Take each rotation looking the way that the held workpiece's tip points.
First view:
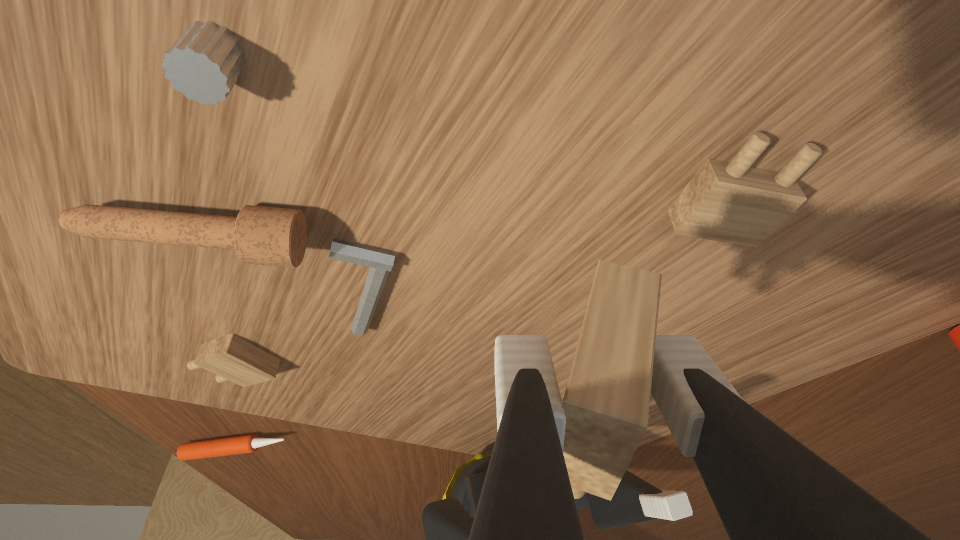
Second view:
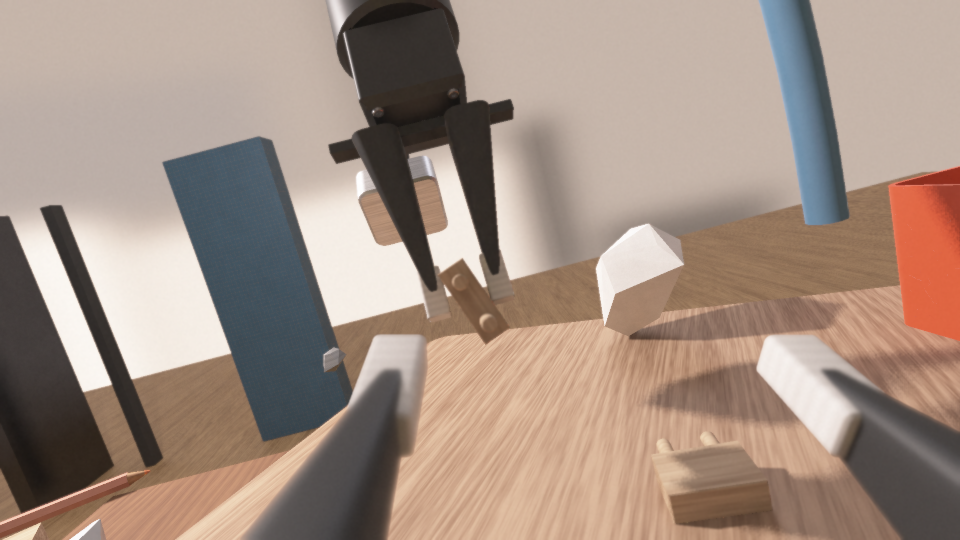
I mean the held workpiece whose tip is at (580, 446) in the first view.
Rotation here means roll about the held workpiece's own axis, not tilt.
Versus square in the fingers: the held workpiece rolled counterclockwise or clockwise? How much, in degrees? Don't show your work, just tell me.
Clockwise, 19°
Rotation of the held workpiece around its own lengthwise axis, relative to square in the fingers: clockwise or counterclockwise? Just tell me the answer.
Clockwise
